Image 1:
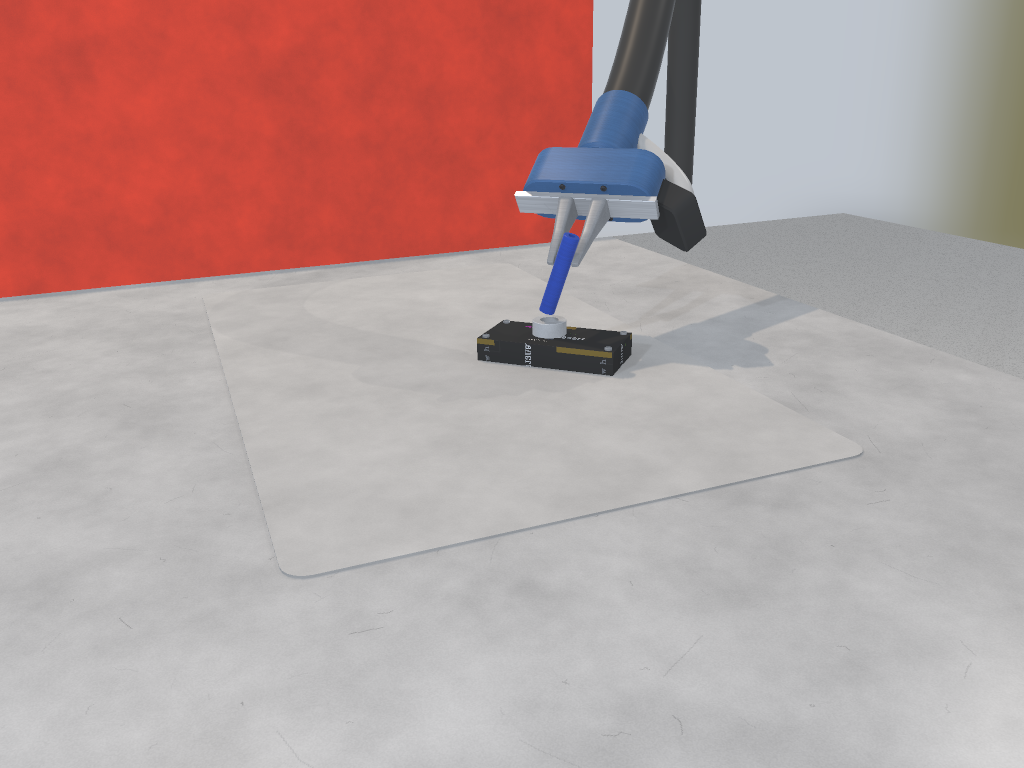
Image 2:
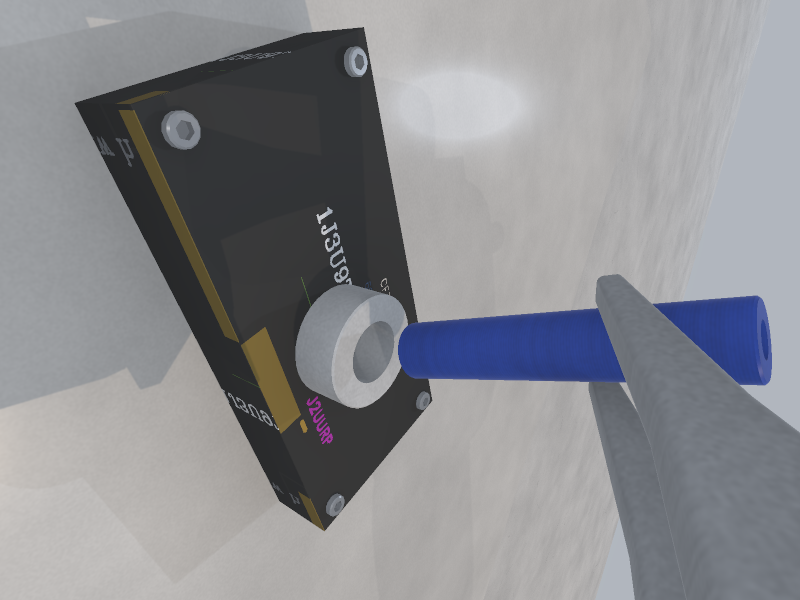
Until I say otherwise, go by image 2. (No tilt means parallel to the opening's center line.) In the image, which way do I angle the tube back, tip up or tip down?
Tip up

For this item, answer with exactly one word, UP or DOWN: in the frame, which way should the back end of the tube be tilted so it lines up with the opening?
DOWN

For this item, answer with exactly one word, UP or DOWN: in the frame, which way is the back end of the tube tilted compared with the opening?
UP

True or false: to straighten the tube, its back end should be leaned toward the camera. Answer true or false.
false

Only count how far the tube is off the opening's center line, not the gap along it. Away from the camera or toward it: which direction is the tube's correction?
Toward the camera.

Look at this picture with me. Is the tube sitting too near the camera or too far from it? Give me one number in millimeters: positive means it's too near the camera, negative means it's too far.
-3 mm

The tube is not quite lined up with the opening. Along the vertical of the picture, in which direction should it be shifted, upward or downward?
Downward

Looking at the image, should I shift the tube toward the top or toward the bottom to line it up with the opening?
Shift it toward the bottom of the image.

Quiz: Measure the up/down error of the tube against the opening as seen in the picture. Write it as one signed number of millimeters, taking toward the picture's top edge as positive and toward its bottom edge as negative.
+4 mm
